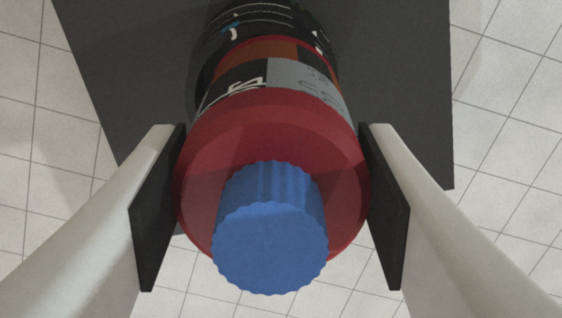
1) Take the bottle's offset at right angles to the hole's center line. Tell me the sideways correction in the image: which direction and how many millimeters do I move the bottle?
Left, 3.3 mm
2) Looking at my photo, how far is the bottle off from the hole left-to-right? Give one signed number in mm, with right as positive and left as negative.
+3.3 mm
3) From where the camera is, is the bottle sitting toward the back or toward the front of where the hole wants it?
front
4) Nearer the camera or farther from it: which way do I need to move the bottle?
Farther from it.
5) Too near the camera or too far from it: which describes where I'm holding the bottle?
Too near the camera.
